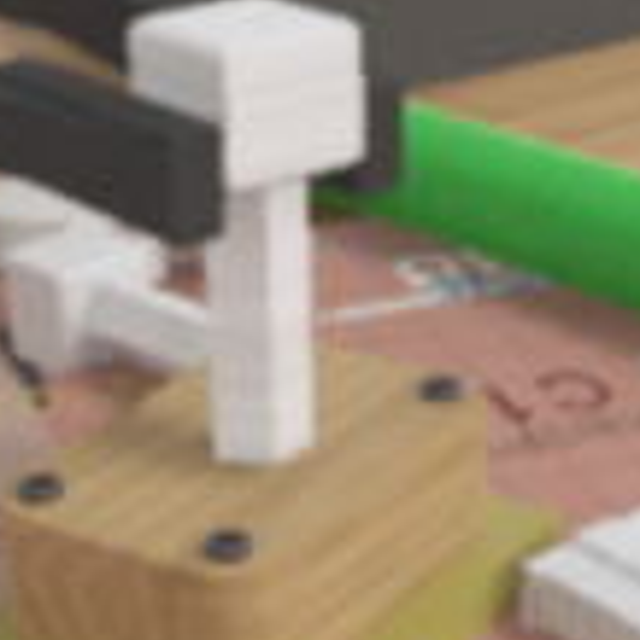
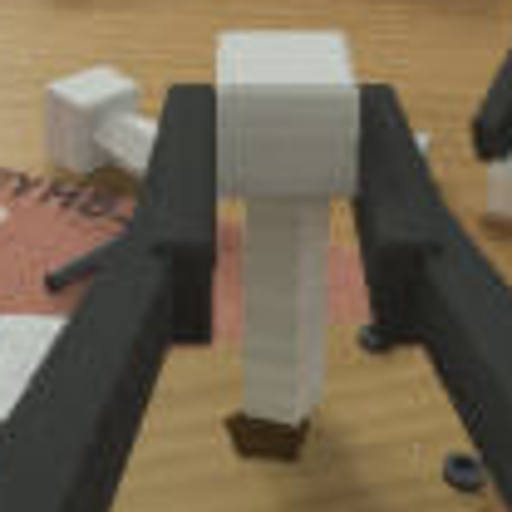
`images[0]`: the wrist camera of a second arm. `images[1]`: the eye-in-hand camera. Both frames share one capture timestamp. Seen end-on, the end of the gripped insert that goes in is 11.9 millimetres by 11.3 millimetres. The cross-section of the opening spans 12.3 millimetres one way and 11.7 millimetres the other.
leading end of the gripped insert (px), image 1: (258, 443)
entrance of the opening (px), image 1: (250, 445)
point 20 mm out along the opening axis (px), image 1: (240, 292)
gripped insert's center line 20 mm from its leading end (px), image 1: (252, 284)
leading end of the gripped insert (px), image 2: (279, 393)
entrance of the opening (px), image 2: (267, 431)
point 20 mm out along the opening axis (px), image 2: (274, 298)
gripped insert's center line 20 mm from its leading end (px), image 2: (281, 263)
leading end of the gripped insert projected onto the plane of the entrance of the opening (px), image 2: (278, 409)
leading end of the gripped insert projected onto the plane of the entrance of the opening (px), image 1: (259, 462)

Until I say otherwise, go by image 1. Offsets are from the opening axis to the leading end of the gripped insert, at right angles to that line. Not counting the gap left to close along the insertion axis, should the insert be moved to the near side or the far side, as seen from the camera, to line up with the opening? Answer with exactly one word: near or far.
far

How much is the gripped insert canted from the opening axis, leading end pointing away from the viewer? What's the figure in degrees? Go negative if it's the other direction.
-2

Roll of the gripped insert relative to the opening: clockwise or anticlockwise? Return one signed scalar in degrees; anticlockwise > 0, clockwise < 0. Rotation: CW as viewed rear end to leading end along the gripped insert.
-18

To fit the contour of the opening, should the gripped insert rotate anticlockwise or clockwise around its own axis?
anticlockwise
